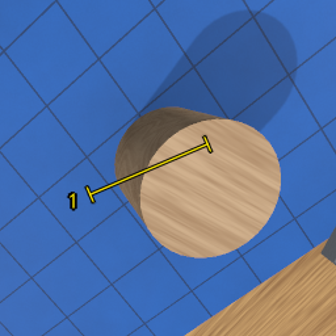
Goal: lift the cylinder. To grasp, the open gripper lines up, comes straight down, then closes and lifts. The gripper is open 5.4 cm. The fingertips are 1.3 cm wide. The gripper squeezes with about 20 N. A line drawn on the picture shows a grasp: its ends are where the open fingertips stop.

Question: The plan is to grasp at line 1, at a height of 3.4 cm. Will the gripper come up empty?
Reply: Yes
